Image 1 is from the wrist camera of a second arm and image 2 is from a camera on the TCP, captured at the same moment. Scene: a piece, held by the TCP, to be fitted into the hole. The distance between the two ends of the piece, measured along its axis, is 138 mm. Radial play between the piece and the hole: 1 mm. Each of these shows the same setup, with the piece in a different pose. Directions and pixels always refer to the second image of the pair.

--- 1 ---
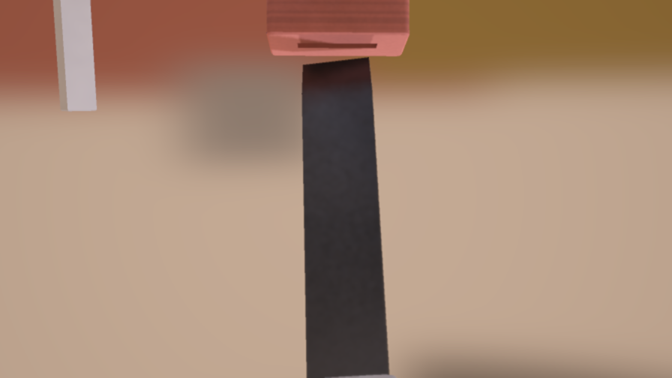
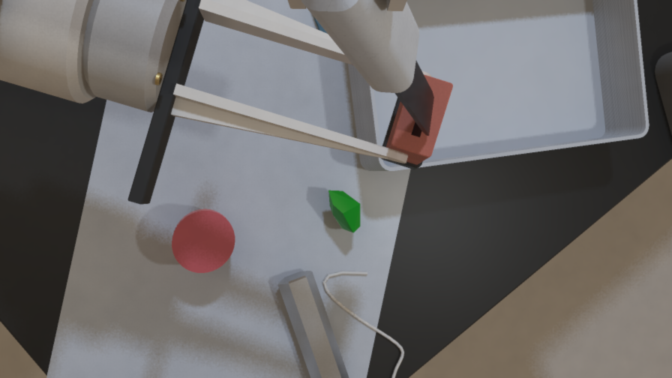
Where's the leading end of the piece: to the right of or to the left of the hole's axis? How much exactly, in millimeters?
3 mm right

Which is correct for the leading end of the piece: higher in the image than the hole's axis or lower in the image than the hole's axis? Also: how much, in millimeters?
1 mm lower
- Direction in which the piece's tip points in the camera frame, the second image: [0.28, 0.13, 0.95]

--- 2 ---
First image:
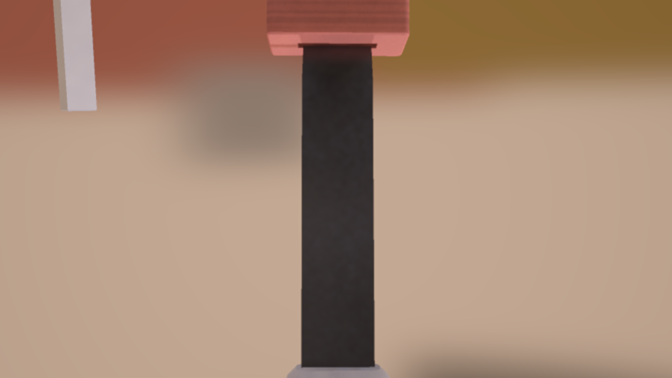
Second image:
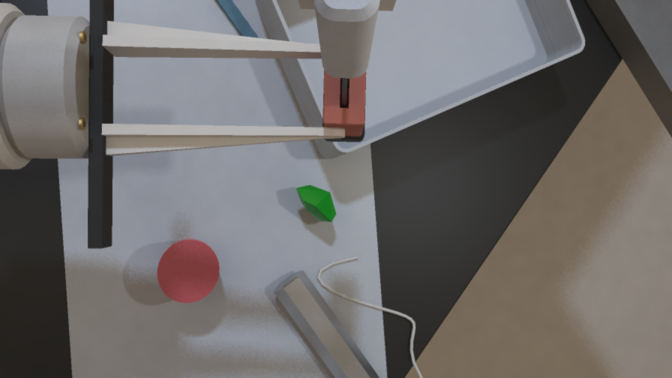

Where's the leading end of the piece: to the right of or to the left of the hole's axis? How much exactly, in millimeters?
0 mm

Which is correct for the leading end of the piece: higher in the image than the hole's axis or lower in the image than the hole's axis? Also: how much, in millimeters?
0 mm
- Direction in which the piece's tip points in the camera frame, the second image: [0.01, 0.02, 1.00]

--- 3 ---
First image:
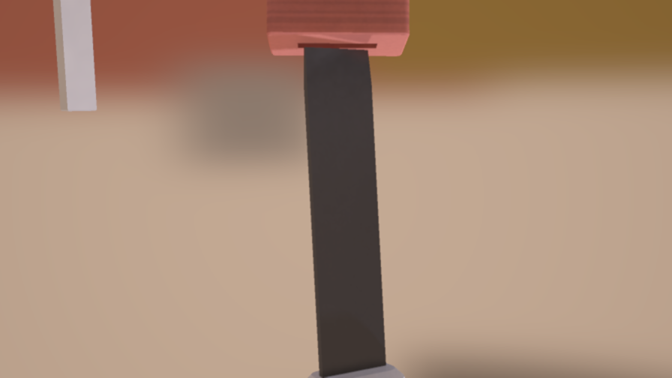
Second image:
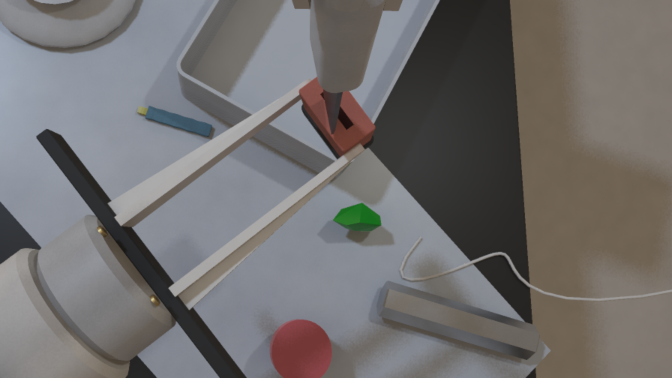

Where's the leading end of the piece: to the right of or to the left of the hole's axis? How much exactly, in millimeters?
3 mm left

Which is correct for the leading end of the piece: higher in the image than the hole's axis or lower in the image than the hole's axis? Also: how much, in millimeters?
3 mm lower
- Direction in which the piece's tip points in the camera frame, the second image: [-0.05, 0.12, 0.99]
